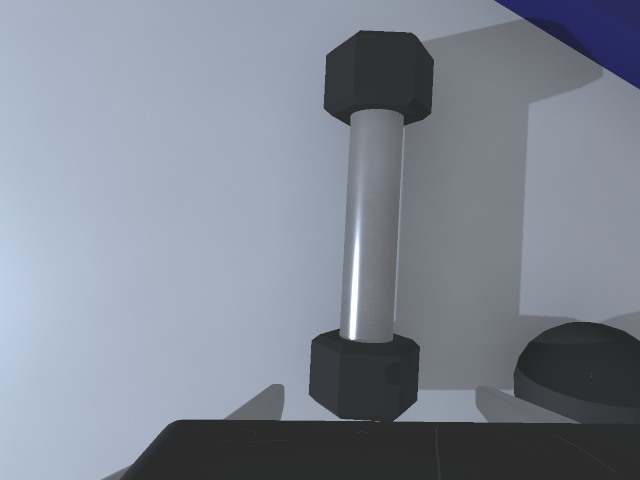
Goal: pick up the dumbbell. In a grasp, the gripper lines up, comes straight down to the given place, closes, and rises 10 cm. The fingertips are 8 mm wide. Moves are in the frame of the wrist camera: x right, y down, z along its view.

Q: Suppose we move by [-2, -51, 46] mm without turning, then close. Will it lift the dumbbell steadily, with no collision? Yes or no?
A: Yes

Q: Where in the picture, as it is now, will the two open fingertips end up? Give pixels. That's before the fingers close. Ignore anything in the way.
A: [287, 251] and [435, 251]

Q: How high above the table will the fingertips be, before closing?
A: 16 mm
